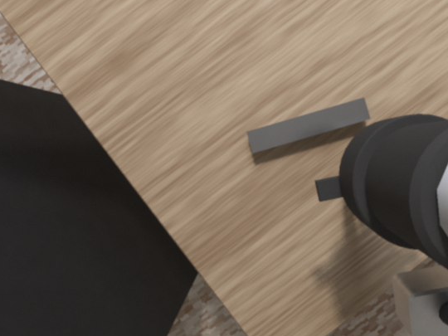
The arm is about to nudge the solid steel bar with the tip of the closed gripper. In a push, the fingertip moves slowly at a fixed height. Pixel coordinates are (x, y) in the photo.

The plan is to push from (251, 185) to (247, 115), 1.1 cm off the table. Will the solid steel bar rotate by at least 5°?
Yes.
